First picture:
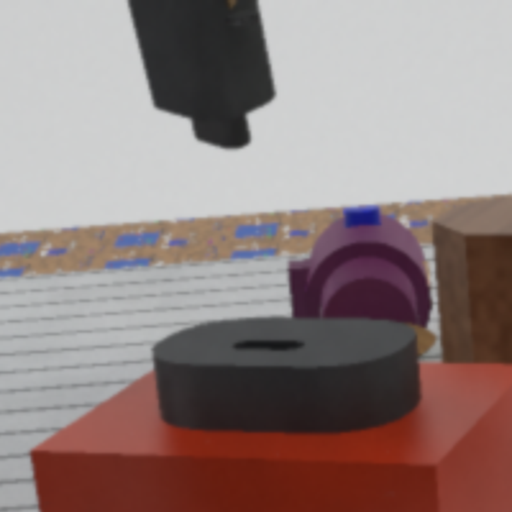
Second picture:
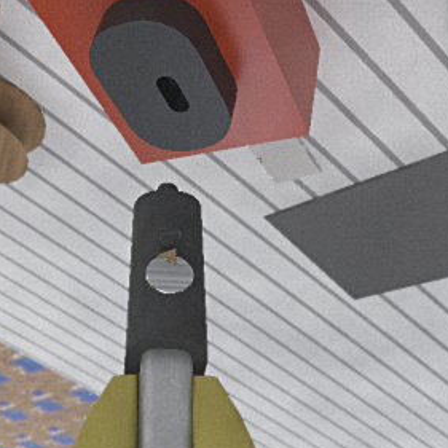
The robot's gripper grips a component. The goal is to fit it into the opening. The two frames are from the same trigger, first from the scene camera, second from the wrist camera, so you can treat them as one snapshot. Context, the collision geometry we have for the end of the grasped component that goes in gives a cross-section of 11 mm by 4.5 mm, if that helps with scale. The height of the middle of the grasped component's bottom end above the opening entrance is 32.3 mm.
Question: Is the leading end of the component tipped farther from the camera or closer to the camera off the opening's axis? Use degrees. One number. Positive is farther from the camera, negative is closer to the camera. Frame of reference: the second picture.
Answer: 7
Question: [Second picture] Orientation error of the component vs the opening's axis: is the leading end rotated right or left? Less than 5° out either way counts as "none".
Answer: left
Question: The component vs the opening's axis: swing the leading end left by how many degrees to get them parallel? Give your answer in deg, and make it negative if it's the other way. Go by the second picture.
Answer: -10
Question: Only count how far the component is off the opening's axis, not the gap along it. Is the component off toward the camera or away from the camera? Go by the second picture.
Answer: toward the camera
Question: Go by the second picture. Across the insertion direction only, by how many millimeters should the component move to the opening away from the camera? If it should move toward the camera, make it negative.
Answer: +2.1 mm
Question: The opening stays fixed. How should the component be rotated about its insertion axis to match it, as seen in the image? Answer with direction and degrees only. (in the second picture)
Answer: counterclockwise 30 degrees
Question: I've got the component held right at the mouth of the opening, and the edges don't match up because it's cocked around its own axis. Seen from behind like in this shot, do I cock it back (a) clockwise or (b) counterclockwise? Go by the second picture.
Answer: b
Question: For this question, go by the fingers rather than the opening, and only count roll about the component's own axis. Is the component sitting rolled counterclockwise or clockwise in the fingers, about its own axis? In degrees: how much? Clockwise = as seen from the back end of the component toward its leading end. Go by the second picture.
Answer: 4° clockwise
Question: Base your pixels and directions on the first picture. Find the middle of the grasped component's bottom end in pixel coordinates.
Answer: (223, 140)
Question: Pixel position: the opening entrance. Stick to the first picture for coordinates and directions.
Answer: (268, 345)
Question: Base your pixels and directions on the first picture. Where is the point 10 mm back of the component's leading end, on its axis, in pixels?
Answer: (208, 74)
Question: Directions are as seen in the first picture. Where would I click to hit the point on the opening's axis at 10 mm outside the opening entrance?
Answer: (261, 281)
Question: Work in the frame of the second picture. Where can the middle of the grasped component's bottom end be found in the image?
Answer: (166, 199)
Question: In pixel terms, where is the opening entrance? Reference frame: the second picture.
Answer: (172, 94)
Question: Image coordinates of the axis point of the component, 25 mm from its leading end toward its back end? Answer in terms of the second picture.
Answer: (165, 297)
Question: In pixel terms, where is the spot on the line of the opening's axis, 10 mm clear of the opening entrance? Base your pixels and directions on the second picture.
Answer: (164, 124)
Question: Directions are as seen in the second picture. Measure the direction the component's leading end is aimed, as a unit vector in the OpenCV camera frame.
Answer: [0.01, -0.75, 0.66]
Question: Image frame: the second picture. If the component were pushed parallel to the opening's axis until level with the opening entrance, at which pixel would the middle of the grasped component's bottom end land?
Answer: (194, 94)
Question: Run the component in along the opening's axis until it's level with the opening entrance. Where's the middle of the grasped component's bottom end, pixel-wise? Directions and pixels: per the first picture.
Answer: (248, 354)
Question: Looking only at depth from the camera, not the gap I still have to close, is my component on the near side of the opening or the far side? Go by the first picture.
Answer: It's on the near side.
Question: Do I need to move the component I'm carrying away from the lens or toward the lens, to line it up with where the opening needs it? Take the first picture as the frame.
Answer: I need to move it away from the lens.
